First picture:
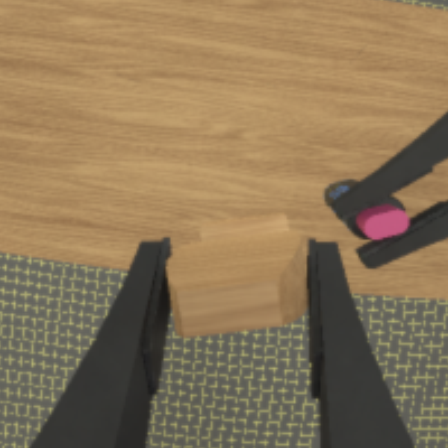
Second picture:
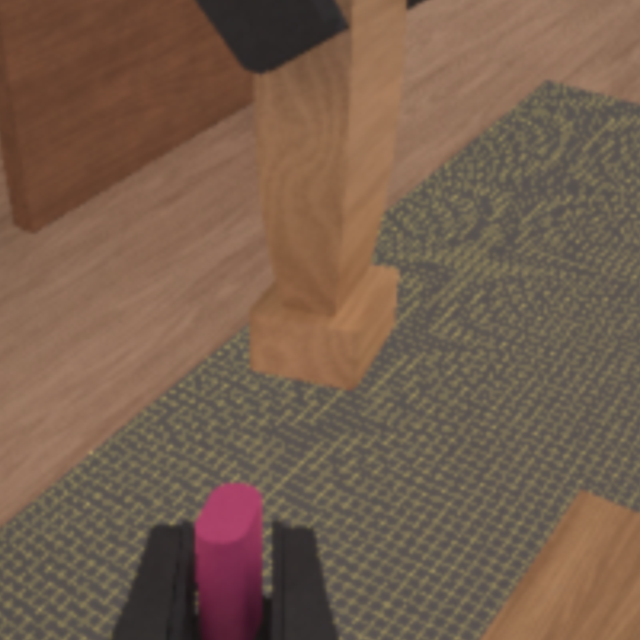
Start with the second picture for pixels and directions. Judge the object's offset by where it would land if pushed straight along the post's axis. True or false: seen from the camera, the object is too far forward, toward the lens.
False

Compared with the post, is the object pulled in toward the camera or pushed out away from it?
Pushed out

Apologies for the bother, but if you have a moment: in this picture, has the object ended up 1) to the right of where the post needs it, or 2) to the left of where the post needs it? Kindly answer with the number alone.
1

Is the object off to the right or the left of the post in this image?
The right

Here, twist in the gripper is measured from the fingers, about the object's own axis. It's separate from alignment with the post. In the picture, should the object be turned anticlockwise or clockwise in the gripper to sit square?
clockwise

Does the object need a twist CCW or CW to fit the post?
It needs a 6° twist CCW.

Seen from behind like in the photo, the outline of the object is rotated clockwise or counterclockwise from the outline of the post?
clockwise
